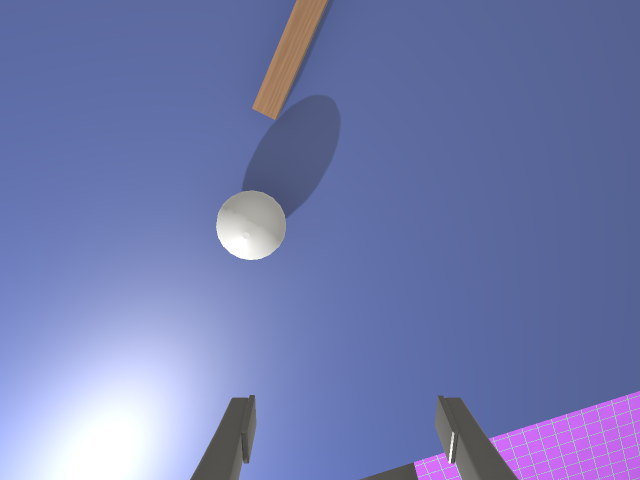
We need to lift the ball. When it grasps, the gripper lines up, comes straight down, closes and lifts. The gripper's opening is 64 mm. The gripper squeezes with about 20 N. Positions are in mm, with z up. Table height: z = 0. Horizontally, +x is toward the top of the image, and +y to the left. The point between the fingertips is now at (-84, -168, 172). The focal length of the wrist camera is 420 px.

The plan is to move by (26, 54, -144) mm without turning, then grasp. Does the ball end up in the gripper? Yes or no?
Yes
